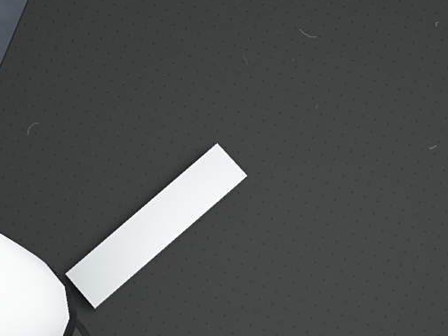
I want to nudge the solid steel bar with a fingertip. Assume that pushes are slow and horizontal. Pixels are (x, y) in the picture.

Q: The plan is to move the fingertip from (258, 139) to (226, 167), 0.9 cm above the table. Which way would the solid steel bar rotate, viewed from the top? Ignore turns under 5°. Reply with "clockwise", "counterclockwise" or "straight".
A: straight
